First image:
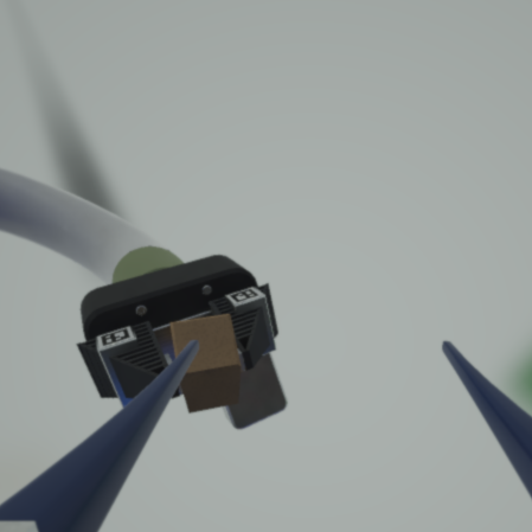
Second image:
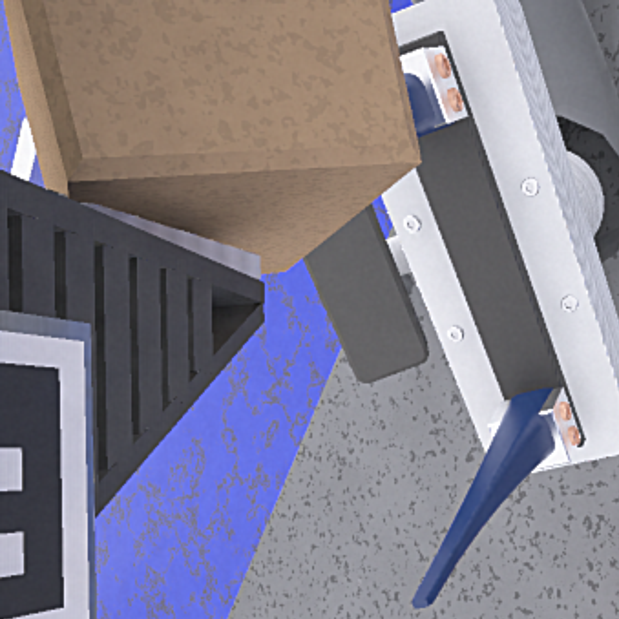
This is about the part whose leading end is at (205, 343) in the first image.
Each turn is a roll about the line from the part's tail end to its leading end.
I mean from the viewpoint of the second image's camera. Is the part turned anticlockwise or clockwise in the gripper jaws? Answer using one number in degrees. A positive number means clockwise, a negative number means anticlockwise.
-12

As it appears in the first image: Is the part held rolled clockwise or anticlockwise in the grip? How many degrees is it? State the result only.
clockwise, 12 degrees

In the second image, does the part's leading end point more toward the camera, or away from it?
away

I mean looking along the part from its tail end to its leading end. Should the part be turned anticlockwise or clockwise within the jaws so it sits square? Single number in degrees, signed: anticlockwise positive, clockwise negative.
-12

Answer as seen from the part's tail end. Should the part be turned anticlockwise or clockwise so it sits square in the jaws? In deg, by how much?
clockwise, 12 degrees
